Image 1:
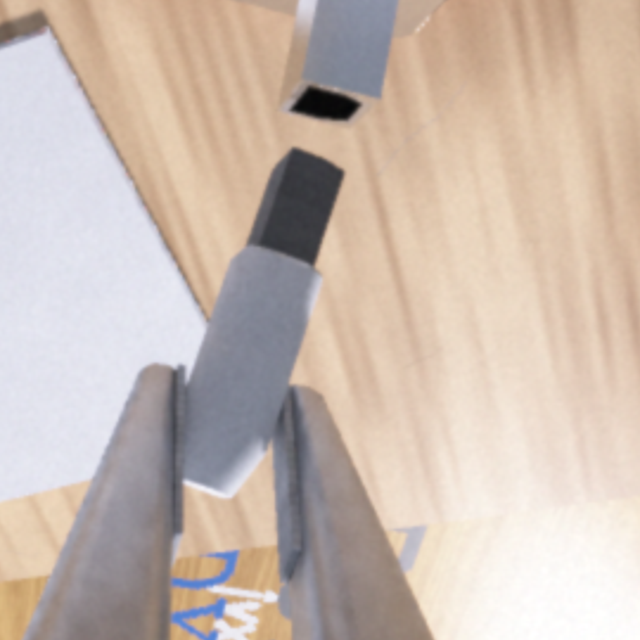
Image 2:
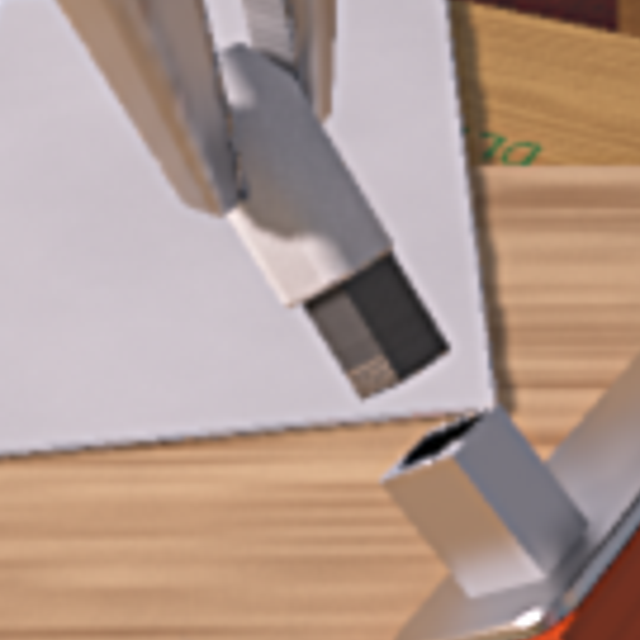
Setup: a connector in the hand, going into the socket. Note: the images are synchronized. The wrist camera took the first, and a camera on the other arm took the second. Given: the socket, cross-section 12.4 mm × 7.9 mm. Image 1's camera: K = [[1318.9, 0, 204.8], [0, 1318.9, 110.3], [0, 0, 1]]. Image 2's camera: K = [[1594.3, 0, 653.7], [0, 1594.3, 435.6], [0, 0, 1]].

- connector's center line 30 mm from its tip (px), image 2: (266, 157)
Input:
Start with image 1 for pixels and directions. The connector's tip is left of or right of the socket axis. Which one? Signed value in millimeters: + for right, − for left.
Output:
-1
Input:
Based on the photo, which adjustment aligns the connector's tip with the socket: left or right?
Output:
right
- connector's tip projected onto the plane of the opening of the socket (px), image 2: (447, 436)
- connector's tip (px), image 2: (402, 377)
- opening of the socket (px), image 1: (326, 105)
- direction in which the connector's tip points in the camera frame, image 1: [0.33, -0.89, 0.30]
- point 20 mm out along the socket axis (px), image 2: (336, 311)
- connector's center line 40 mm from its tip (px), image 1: (207, 470)
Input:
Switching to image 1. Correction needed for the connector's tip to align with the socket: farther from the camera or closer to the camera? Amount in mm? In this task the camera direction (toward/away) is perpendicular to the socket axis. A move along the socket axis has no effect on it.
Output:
farther, 1 mm
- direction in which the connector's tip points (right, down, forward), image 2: [0.49, 0.84, 0.21]
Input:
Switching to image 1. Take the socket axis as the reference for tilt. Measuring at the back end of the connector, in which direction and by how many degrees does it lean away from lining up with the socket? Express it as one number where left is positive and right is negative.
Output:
+7°
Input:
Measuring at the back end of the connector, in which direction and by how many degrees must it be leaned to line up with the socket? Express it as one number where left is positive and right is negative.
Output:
-7°
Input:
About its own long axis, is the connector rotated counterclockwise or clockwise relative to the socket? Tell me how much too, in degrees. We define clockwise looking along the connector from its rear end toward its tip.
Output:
0°
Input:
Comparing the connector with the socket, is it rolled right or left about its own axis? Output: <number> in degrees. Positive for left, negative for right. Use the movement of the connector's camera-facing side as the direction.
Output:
0
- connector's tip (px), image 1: (310, 167)
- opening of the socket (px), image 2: (438, 442)
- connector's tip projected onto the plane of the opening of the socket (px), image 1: (322, 101)
